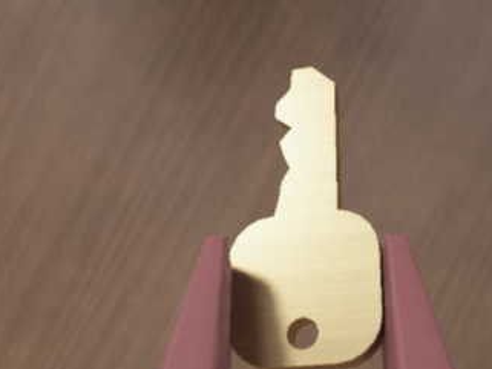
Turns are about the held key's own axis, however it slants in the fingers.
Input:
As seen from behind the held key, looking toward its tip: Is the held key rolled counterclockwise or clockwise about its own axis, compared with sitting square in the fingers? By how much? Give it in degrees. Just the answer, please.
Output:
Counterclockwise, 15.5°
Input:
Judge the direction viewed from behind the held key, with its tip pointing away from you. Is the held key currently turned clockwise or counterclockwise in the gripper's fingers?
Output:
Counterclockwise
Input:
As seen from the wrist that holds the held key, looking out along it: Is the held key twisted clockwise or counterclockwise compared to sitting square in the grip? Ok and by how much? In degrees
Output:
Counterclockwise, 15.5°
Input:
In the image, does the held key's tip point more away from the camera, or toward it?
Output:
Away
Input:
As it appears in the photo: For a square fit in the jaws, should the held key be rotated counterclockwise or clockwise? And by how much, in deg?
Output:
Clockwise, 15.5°
